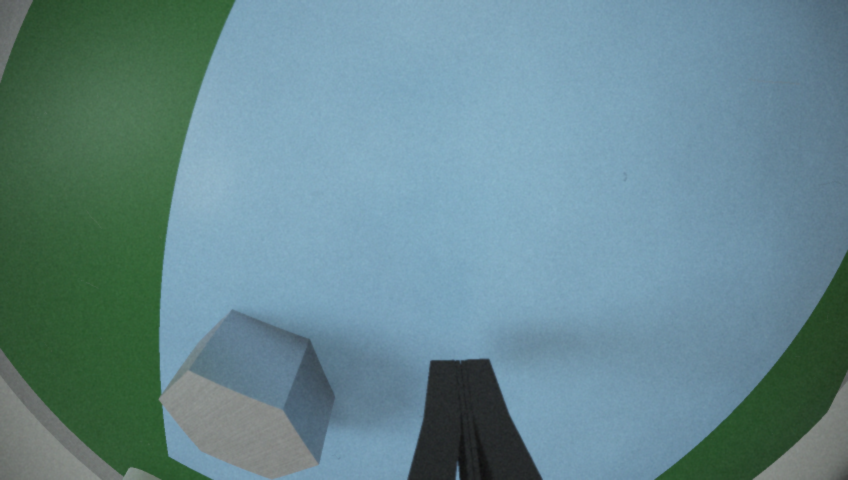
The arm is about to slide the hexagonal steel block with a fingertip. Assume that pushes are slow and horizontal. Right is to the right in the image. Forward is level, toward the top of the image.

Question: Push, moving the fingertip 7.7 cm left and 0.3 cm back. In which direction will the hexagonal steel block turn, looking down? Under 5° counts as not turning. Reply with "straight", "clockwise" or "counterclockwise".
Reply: counterclockwise
